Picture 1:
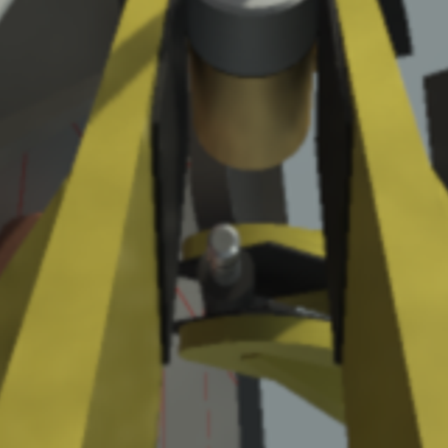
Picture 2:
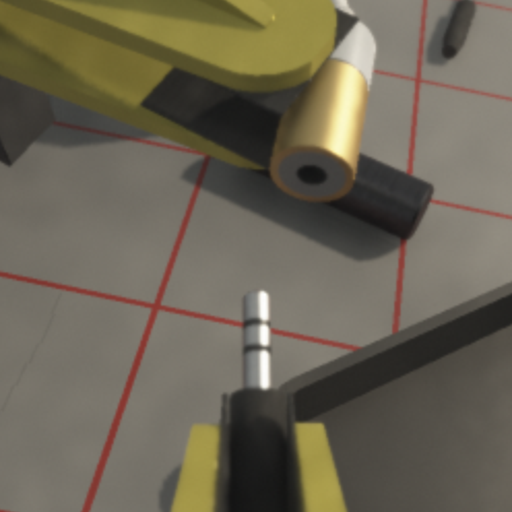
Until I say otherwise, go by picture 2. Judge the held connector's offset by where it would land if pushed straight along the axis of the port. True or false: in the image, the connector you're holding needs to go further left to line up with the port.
False
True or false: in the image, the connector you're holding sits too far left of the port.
True
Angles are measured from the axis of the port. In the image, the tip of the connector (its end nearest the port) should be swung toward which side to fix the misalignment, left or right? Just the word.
right
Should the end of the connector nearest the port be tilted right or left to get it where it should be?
right
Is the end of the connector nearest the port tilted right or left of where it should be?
left
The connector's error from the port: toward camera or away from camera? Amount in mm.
Away from camera, 3.4 mm.
